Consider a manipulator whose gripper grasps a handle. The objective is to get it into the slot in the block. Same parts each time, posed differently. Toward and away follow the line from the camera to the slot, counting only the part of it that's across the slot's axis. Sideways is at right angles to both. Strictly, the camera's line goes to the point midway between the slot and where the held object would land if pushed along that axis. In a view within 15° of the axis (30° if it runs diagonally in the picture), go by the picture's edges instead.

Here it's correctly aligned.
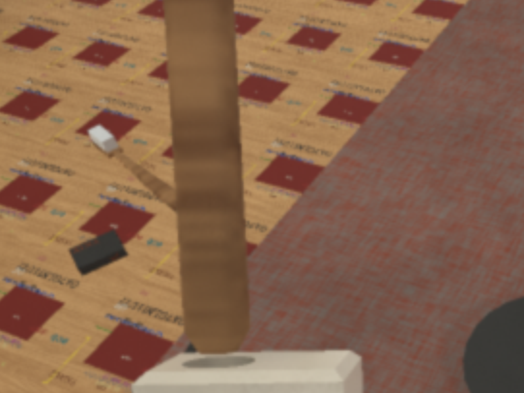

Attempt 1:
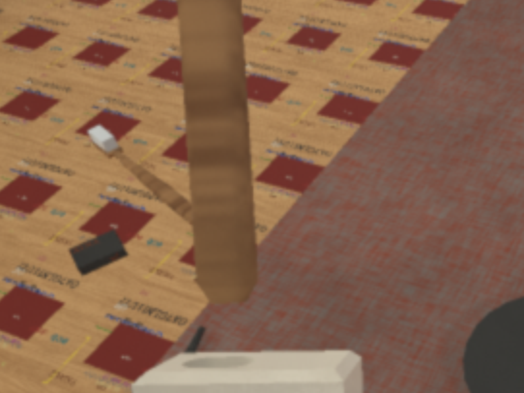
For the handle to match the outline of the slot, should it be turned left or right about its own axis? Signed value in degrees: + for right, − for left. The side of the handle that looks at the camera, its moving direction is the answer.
3

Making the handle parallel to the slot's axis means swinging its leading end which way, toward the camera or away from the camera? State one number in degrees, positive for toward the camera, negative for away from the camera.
-2

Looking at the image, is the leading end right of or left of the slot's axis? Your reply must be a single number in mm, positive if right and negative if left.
2.2
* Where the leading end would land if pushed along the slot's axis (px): (231, 351)
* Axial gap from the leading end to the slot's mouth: 9.5 mm
